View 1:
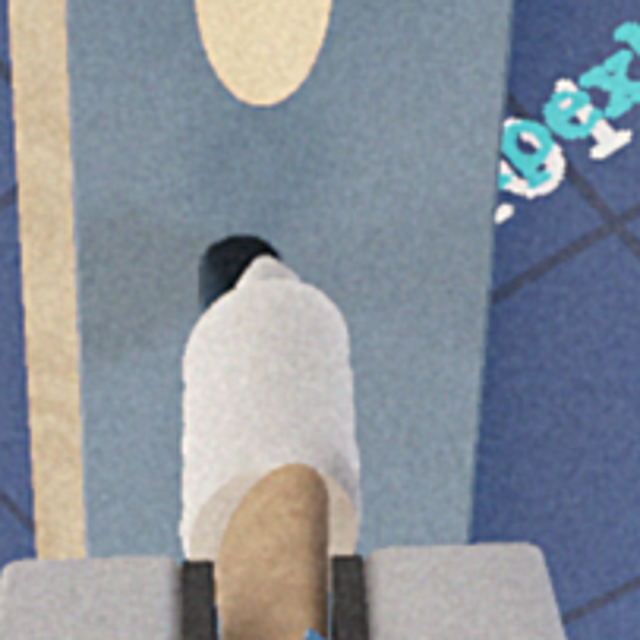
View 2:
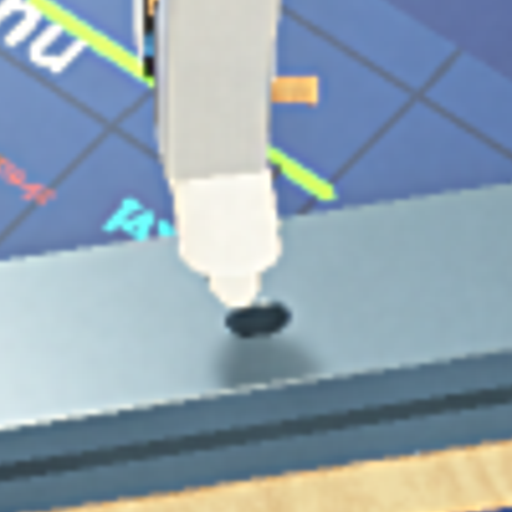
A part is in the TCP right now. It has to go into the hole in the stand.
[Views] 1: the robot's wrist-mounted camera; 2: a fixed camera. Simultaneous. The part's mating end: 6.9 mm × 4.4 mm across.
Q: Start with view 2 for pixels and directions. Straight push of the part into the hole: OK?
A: Not yet. Twist the part 16 degrees anticlockwise, as seen from its rear end. Shift the part 2.2 mm to the right and 1.4 mm nearer to the camera. Then push it straight in.
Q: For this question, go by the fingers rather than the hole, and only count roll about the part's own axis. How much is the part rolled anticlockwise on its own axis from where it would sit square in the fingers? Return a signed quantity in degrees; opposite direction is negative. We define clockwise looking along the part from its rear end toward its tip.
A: -19
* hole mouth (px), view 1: (242, 284)
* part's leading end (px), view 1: (263, 274)
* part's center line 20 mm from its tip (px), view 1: (269, 451)
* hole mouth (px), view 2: (258, 318)
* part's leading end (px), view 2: (238, 302)
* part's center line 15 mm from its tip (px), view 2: (226, 221)
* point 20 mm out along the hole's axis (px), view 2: (243, 210)
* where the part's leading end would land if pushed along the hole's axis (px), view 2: (239, 312)
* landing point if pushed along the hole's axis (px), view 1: (263, 258)
